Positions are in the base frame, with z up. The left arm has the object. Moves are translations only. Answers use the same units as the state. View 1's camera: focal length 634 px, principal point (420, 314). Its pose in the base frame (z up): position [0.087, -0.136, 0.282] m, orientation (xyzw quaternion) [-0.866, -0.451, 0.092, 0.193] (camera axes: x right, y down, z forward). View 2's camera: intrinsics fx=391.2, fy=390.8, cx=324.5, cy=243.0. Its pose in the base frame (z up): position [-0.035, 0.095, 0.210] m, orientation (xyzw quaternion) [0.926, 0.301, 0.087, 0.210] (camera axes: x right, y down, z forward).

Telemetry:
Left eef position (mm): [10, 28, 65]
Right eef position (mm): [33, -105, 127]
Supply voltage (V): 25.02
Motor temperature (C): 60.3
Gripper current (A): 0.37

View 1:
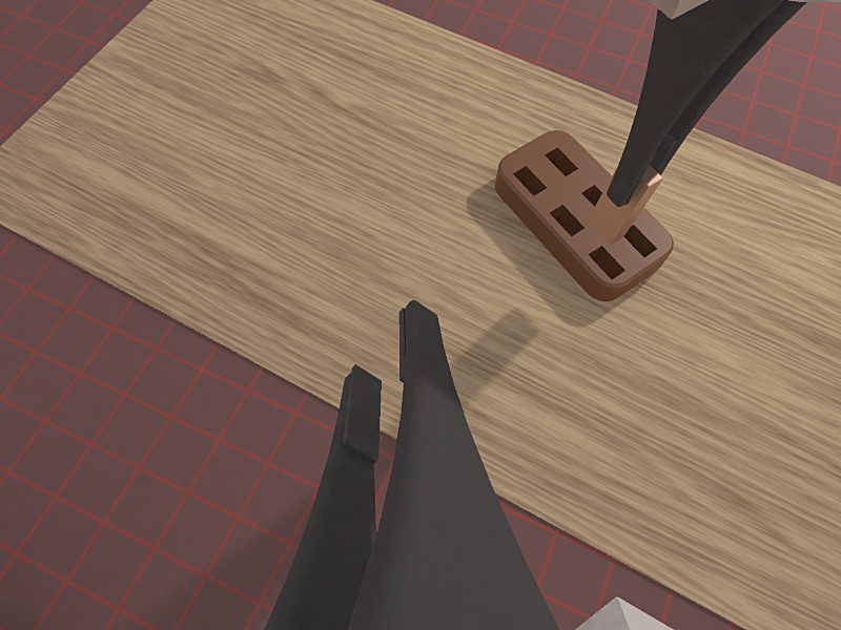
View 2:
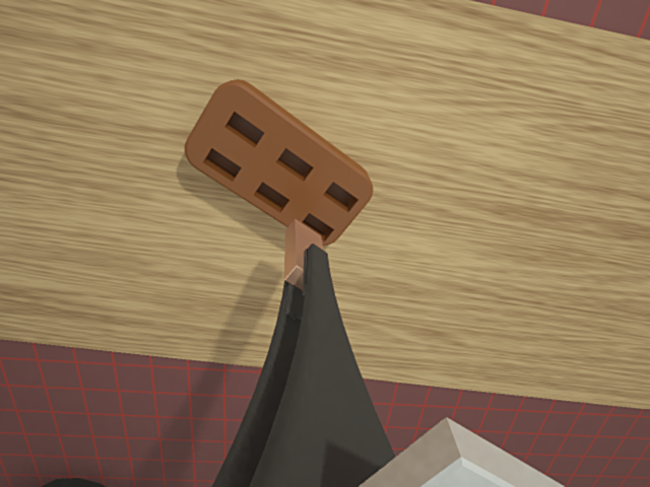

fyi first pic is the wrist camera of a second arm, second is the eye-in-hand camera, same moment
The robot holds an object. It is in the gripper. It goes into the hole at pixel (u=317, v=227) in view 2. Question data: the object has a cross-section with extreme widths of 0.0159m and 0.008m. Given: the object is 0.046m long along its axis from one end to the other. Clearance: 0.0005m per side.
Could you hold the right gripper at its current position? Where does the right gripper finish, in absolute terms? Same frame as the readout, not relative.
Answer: [33, -105, 127]
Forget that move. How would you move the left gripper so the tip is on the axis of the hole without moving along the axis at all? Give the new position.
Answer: [19, 28, 65]
